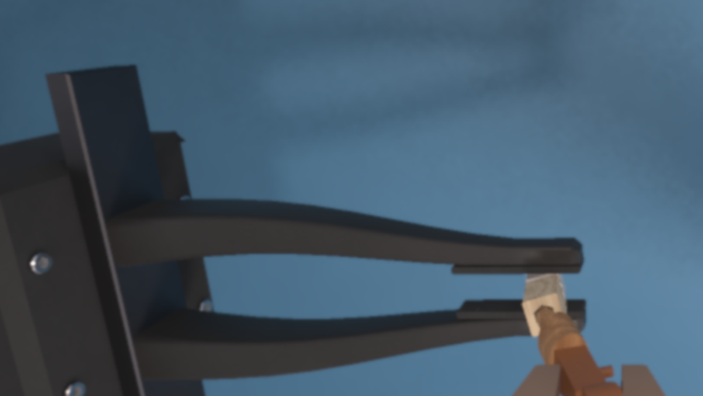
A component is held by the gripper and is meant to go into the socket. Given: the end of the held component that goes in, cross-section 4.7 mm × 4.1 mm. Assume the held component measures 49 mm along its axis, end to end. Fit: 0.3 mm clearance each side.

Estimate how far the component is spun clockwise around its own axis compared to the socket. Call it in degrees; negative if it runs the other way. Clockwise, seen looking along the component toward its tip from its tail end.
+16
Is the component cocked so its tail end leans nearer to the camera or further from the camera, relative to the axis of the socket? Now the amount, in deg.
1° further
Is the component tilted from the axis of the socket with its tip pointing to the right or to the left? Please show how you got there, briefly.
Tip at (545, 316)
30 mm back along its center line: (580, 382)
If it were straight, that would be at (541, 383)
The difference has a component of 39.6 px to the right
At about 5.16 px/mm, that's 39.6 / 5.16 = 7.7 mm
Its tail end leans asin(7.7 / 30) = 15° that way, so its tip points to the left
=> Left
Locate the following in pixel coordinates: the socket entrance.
(544, 315)
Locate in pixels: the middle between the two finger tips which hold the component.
(591, 375)
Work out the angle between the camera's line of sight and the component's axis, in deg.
29
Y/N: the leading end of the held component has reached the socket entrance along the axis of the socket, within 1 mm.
Yes
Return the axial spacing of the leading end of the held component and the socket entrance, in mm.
0.7
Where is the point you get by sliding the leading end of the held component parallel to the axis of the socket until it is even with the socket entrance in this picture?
(545, 315)
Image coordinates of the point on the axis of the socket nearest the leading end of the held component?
(544, 316)
